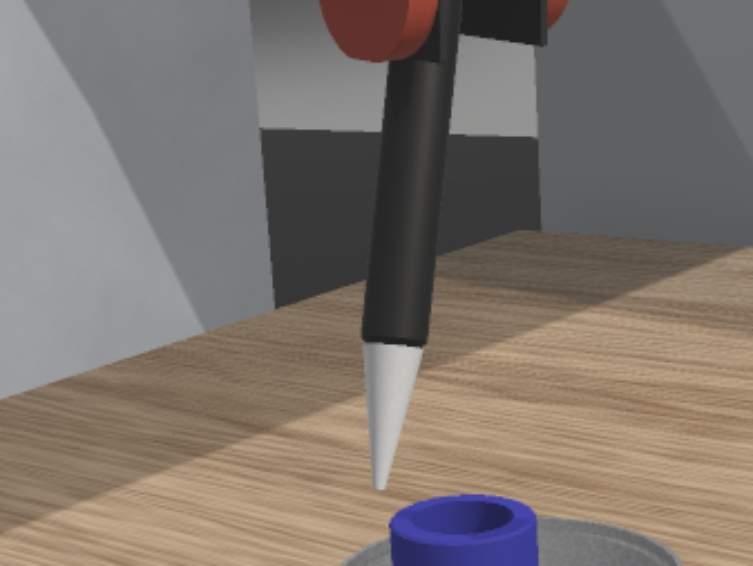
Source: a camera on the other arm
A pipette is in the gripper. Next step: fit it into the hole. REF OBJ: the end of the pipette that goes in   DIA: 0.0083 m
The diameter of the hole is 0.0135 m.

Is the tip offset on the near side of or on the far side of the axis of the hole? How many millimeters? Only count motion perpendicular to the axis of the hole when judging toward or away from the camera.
far side, 6.3 mm
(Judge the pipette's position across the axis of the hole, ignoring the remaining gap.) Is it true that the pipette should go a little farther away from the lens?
No
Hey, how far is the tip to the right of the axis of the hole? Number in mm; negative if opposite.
-10.9
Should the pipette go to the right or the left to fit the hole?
It should go to the right.
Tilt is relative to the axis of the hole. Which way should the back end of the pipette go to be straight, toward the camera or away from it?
Toward the camera, by 19°.
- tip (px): [378, 489]
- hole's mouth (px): [462, 517]
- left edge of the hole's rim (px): [411, 520]
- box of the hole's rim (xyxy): [411, 500, 513, 534]
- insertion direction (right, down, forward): [0.10, 0.95, 0.30]
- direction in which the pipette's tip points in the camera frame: [-0.10, 0.99, 0.01]
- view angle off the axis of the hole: 71 degrees
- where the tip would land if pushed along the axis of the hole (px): [379, 506]
